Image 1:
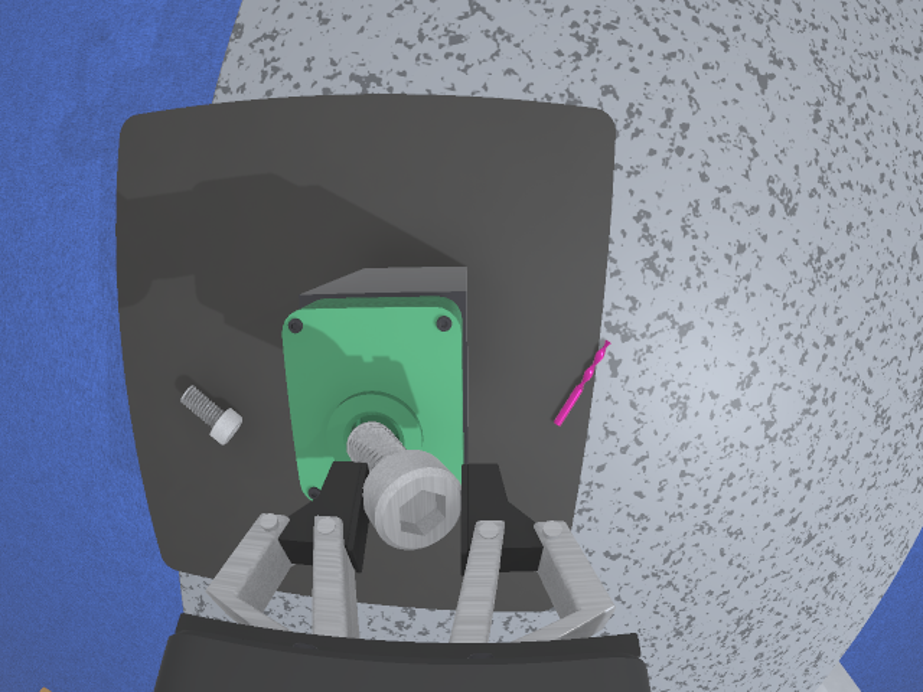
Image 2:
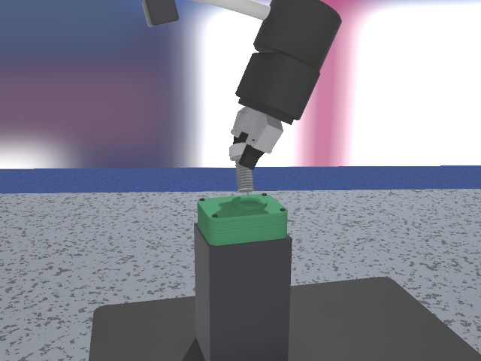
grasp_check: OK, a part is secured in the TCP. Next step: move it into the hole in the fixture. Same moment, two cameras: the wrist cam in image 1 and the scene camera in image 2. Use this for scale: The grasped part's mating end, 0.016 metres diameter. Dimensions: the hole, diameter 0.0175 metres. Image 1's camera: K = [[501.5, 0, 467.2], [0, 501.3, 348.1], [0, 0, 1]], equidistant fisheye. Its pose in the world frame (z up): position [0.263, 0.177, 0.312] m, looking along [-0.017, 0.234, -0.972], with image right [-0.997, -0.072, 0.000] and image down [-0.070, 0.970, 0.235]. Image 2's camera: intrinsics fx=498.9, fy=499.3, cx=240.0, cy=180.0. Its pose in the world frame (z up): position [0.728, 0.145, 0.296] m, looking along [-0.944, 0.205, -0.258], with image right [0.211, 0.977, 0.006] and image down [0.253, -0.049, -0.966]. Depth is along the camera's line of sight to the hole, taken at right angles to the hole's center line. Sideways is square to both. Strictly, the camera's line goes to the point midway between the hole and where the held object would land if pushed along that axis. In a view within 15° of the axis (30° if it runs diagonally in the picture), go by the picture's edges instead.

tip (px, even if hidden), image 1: [369, 442]
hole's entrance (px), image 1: [373, 440]
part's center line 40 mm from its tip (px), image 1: [416, 505]
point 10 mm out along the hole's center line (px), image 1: [368, 452]
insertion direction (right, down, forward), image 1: [0.00, -0.23, 0.97]
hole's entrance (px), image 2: [249, 200]
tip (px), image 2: [245, 191]
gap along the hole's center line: 0.98 cm
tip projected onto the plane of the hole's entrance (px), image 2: [245, 200]
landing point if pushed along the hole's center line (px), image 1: [374, 431]
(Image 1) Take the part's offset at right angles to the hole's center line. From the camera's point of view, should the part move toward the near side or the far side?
Toward the far side.
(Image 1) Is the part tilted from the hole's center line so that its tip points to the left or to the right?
left
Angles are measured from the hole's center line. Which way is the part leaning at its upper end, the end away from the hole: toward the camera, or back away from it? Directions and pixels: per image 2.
Back away from it
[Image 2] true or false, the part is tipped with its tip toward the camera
true
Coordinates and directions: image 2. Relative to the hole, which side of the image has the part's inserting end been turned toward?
Right
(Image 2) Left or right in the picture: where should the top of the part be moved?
Right
